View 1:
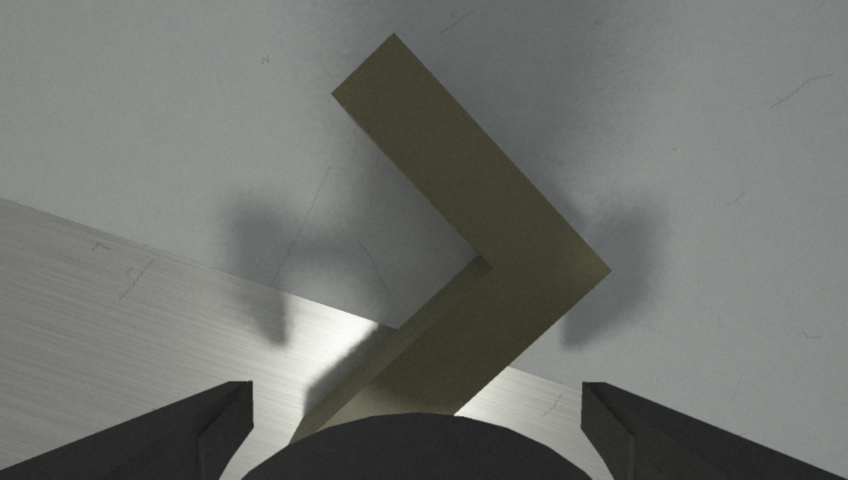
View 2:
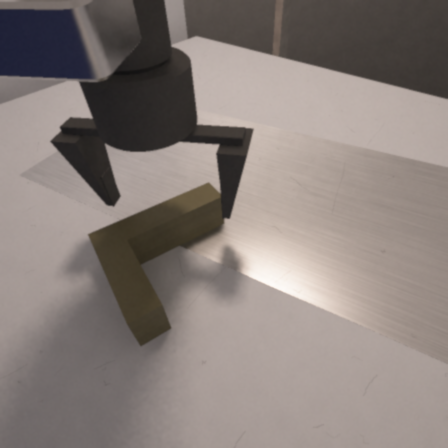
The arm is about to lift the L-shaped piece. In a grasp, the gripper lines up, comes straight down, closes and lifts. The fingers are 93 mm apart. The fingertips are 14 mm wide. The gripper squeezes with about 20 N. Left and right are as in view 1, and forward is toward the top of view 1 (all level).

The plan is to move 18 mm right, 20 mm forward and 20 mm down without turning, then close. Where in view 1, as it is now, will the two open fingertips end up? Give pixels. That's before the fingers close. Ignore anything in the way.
[329, 317] and [616, 318]

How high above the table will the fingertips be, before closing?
14 mm

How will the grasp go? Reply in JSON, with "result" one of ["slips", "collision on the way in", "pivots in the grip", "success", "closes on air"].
{"result": "success"}

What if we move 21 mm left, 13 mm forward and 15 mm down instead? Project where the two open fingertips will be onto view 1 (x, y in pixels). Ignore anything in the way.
[203, 342] and [500, 343]
